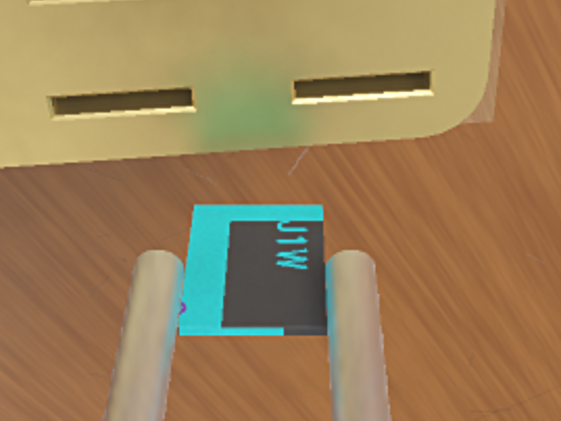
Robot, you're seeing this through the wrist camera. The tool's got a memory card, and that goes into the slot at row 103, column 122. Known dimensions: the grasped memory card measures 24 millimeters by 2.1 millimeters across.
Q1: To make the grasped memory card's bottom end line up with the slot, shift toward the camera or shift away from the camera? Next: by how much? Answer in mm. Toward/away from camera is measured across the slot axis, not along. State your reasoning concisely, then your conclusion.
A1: Leading end at (258, 208), slot at (122, 103)
Gap along the axis ≈ 11.4 mm
Pushed straight in, it lands at (255, 174)
Its miss has a component of 69.1 px away from the camera
Scale that way ≈ 4.43 px/mm
Offset = 69.1 / 4.43 = 15.6 mm
=> toward, 15.6 mm
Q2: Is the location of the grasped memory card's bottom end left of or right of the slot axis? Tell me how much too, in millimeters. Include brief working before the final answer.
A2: Leading end at (258, 208), slot at (122, 103)
Gap along the axis ≈ 11.4 mm
Pushed straight in, it lands at (255, 174)
Its miss has a component of 133.7 px right
Scale that way ≈ 5.24 px/mm
Offset = 133.7 / 5.24 = 25.5 mm
=> right, 25.5 mm
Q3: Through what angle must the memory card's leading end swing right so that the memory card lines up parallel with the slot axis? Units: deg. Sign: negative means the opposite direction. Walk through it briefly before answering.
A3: Leading end at (258, 208)
30 mm back along its center line: (253, 322)
If it were straight, that would be at (268, 317)
The difference has a component of 14.9 px left
At about 6.14 px/mm, that's 14.9 / 6.14 = 2.4 mm
Its rear end leans asin(2.4 / 30) = 5° that way, so its leading end points right
=> -5
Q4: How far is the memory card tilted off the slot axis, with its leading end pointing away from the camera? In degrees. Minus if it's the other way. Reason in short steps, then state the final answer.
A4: If it were straight, the memory card would be seen about 36° from end-on
It's seen about 38° from end-on
Its rear end leans 38 - 36 = 2° away from the camera, so its leading end points toward the camera
=> -2
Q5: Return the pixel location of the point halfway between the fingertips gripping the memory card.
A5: (255, 262)
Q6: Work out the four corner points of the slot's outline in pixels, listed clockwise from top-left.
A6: (50, 99), (191, 89), (193, 108), (54, 117)
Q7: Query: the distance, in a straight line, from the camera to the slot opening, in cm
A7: 17.9 cm
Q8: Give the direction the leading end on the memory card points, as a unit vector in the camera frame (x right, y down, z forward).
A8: [0.00, -0.60, 0.80]
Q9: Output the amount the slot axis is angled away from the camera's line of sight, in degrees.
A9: 30 degrees
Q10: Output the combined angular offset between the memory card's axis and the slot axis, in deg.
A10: 5 degrees
